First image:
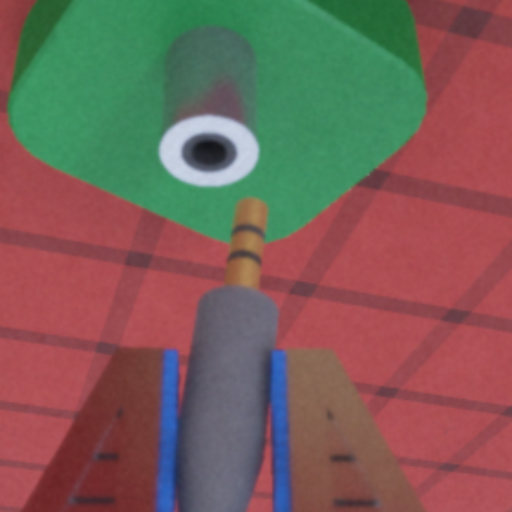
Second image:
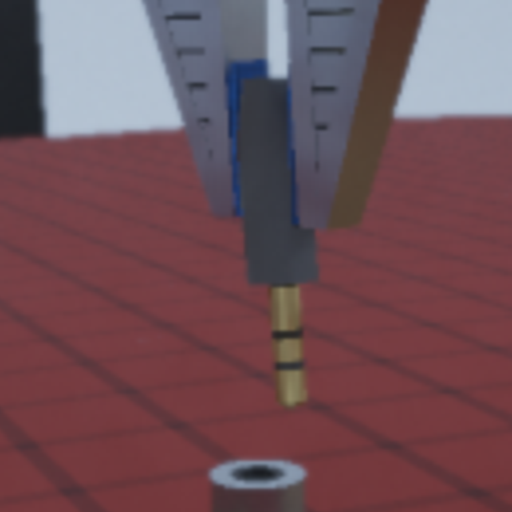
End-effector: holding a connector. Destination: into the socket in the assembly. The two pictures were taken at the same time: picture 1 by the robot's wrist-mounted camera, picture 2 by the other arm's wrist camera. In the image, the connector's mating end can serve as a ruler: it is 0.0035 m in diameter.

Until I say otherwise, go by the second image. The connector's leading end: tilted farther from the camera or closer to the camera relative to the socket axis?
Closer
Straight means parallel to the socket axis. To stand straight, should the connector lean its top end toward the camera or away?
toward
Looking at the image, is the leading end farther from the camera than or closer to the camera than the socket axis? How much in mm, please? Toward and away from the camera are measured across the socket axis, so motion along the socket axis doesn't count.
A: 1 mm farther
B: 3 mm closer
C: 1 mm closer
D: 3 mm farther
B
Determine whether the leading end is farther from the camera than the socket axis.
No
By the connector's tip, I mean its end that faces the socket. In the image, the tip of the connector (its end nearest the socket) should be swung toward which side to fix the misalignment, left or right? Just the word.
left
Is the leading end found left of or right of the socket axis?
Right
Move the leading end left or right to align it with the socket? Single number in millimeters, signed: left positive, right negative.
+4
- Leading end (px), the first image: (252, 205)
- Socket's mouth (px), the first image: (209, 152)
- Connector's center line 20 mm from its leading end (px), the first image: (231, 361)
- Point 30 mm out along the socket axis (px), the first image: (204, 381)
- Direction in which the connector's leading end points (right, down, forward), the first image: [0.13, -0.81, 0.57]
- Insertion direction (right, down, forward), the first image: [0.01, -0.84, 0.55]
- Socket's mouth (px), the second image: (257, 473)
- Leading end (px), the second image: (291, 405)
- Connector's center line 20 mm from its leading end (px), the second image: (279, 228)
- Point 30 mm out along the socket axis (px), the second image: (250, 218)
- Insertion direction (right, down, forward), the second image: [0.06, 0.93, 0.37]
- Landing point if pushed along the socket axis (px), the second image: (292, 480)
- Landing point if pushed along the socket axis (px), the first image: (251, 144)
